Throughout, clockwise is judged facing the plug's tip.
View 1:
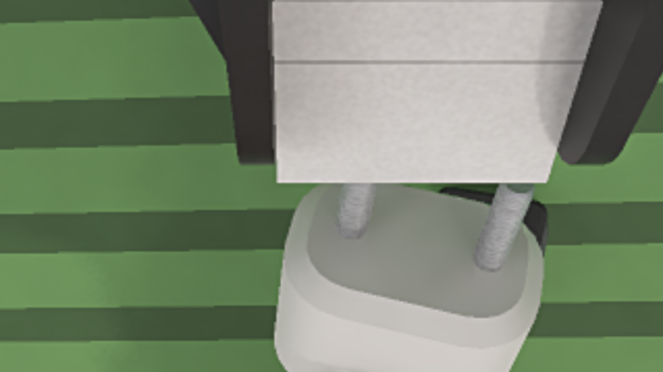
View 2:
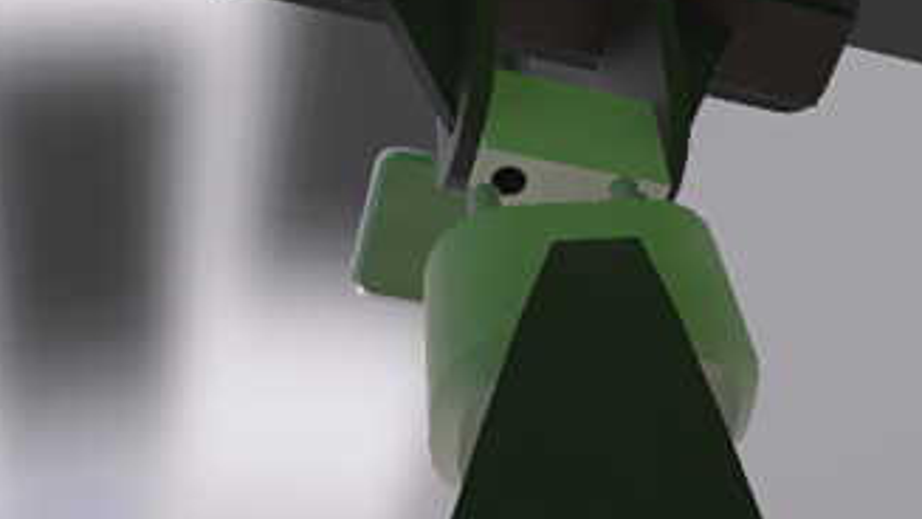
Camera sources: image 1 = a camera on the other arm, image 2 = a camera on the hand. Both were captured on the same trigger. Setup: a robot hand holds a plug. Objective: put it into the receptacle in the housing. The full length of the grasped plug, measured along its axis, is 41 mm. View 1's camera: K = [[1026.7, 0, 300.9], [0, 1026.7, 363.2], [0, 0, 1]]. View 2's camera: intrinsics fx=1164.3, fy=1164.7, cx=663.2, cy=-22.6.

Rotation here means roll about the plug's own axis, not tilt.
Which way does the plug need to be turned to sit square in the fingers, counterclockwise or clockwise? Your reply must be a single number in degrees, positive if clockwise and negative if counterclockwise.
6
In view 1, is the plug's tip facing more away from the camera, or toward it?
Toward
